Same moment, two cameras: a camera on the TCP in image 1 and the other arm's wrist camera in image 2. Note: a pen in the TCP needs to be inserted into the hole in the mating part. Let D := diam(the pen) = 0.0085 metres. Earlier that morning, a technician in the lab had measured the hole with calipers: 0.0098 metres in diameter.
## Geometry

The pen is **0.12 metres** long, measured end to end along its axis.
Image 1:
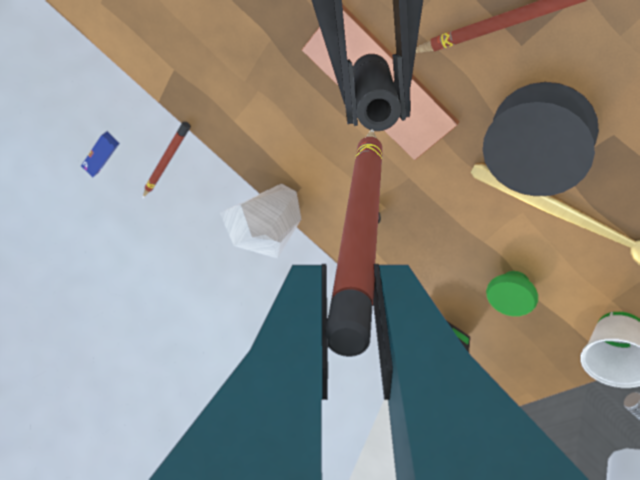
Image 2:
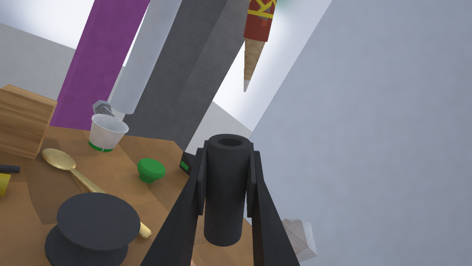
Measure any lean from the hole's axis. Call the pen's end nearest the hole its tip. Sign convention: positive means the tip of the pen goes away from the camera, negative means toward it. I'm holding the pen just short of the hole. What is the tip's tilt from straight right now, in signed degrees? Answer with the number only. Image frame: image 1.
6.8
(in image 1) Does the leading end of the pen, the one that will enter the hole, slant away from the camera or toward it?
away
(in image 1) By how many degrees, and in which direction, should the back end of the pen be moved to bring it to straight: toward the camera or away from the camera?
6.8°, away from the camera
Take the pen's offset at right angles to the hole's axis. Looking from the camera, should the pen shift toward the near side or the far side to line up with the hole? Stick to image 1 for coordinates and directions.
Far side
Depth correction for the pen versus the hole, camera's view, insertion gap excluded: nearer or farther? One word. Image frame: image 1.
farther
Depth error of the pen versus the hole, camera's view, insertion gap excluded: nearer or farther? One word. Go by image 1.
nearer
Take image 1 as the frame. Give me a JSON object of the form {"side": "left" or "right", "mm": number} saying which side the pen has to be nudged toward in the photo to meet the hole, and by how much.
{"side": "right", "mm": 3.9}
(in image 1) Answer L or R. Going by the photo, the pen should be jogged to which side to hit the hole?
R
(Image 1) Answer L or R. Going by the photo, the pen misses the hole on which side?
L
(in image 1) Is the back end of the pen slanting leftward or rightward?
It slants leftward.
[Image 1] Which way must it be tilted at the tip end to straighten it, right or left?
left
